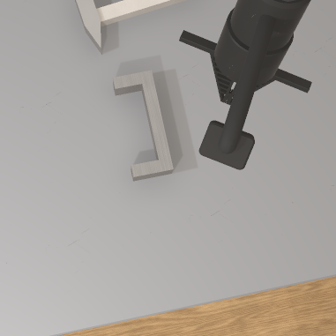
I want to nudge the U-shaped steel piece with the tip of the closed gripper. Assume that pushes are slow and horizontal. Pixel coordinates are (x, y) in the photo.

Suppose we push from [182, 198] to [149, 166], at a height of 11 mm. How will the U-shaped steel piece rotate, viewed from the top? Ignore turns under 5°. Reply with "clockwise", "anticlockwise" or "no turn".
clockwise
